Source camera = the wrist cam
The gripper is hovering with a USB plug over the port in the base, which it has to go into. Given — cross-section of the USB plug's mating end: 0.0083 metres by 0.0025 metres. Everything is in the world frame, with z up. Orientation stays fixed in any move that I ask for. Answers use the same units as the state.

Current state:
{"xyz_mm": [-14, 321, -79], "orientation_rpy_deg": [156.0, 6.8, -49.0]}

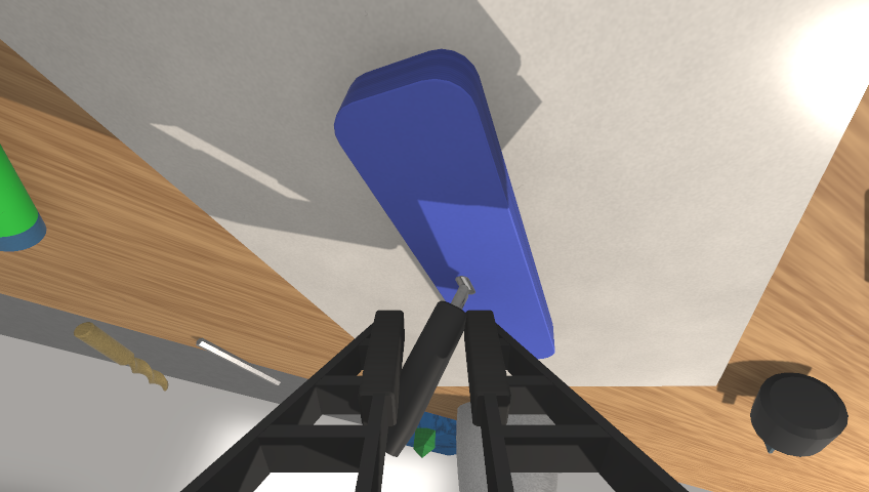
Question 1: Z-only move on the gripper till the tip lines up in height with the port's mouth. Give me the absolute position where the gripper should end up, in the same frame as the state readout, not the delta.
[-14, 321, -81]

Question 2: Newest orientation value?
[156.0, 6.8, -49.0]
